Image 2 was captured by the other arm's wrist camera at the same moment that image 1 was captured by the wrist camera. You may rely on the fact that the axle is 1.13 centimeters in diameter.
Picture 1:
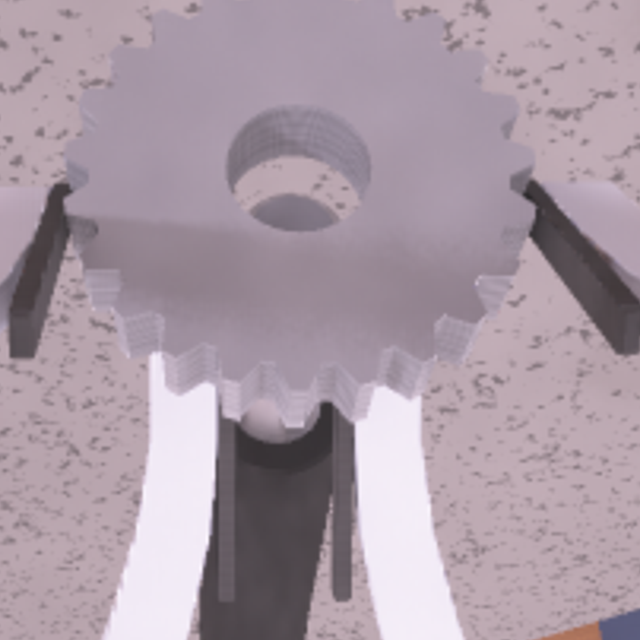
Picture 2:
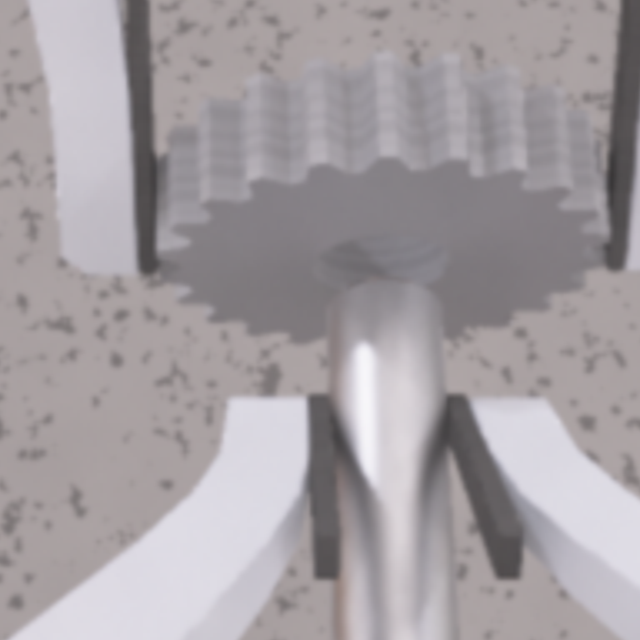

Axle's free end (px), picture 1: (293, 230)
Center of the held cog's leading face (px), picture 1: (293, 215)
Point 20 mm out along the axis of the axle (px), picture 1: (305, 106)
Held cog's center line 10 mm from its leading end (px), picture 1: (298, 168)
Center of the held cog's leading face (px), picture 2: (381, 266)
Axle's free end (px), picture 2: (383, 300)
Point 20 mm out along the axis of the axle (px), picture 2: (378, 139)
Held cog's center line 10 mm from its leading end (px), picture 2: (377, 176)
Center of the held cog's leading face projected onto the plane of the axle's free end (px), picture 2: (382, 296)
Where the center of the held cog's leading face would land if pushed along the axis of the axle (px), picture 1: (291, 235)

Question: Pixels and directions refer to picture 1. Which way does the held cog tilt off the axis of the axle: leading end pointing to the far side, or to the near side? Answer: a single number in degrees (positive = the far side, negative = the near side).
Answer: +9

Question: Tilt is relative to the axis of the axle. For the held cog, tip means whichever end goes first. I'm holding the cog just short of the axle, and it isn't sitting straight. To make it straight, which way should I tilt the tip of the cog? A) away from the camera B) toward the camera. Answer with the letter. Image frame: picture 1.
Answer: B

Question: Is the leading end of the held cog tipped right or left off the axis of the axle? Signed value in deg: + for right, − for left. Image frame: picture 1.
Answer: 0

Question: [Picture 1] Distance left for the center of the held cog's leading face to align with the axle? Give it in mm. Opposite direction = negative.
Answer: -0.1

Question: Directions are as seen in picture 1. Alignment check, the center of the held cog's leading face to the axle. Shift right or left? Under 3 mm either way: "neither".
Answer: neither

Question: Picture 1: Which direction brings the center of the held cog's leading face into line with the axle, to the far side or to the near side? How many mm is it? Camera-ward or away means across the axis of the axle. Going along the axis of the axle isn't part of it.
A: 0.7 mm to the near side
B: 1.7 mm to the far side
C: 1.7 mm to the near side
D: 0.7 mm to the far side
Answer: D

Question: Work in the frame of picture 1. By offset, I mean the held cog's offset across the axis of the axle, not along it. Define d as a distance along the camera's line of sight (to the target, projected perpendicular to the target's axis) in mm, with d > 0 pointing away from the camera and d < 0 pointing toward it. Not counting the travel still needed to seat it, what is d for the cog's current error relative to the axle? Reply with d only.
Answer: -0.7
